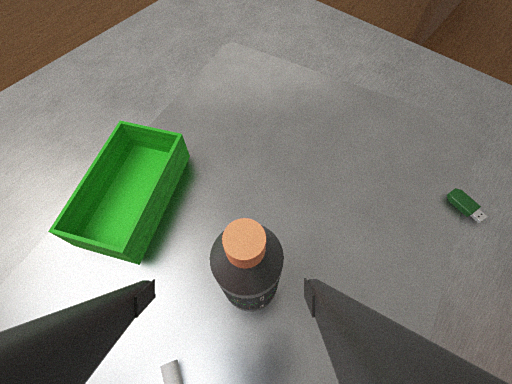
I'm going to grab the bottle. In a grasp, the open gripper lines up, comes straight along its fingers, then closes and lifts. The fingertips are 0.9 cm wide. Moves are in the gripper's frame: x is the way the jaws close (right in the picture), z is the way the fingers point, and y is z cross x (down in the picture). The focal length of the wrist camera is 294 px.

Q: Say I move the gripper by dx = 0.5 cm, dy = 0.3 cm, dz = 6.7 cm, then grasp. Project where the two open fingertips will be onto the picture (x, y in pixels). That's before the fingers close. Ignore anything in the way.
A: [196, 258] and [296, 257]

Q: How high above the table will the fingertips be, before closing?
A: 11.7 cm

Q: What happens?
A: It's held firmly, and lifts cleanly.
